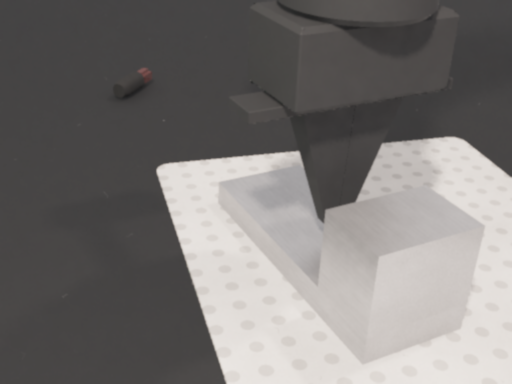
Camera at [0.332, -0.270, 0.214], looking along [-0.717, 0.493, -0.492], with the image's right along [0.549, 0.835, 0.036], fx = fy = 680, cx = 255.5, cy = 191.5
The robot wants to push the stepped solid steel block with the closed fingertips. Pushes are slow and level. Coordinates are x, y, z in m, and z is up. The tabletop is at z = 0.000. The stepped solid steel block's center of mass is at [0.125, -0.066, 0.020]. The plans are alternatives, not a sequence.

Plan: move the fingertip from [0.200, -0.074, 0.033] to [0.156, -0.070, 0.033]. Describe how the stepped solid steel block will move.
It slides along with almost no turn.

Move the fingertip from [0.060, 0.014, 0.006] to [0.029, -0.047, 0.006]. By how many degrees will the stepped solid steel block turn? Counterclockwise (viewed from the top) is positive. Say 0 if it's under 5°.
14

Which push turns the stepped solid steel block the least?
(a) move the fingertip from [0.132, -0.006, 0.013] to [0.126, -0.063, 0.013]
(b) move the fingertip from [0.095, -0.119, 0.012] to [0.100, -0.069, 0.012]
(a)

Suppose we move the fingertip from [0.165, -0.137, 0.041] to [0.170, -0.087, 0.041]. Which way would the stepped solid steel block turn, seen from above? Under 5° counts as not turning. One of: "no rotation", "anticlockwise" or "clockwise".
anticlockwise

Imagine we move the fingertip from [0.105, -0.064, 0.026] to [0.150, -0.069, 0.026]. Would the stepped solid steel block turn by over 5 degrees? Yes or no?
No
